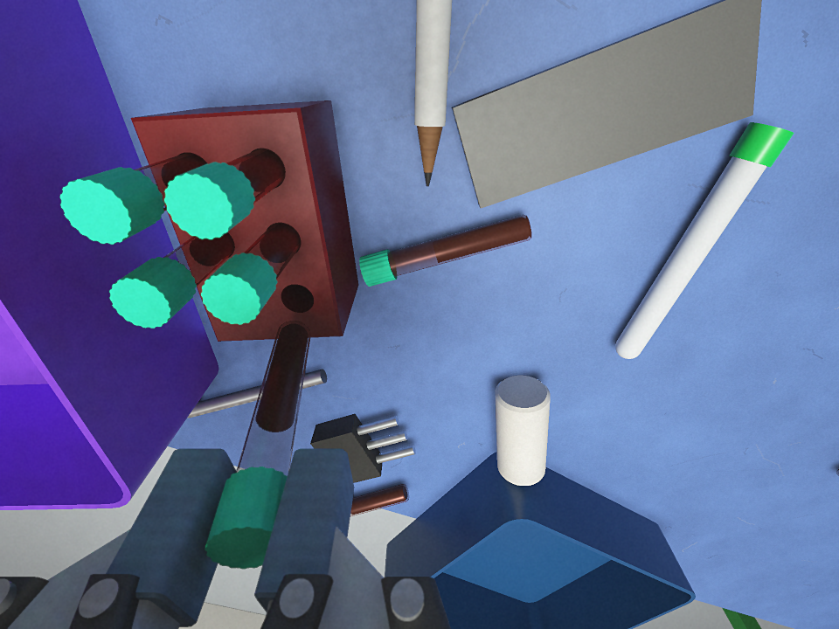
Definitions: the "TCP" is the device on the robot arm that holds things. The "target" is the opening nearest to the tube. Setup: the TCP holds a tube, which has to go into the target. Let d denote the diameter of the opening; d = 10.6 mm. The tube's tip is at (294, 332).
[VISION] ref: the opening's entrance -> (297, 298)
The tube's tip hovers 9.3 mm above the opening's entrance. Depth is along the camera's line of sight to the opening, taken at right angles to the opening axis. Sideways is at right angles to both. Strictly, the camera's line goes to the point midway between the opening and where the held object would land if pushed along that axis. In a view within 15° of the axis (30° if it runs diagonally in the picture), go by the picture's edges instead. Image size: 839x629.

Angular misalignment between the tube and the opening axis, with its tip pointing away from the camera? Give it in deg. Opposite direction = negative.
+5

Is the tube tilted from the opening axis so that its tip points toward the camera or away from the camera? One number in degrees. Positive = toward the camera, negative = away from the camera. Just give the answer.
-5

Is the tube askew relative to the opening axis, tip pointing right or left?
Left

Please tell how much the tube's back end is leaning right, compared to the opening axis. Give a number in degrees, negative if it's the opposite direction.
+7

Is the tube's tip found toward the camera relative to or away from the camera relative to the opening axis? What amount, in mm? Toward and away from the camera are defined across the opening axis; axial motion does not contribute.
Away, 5.6 mm

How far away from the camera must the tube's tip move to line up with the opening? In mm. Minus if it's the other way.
-5.6

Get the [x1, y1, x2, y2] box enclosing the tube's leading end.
[279, 320, 309, 344]

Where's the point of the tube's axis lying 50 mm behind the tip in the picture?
(264, 467)

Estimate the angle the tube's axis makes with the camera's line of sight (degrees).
34 degrees

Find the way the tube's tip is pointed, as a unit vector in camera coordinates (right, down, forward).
[-0.15, -0.51, 0.85]

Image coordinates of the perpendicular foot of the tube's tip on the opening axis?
(289, 313)
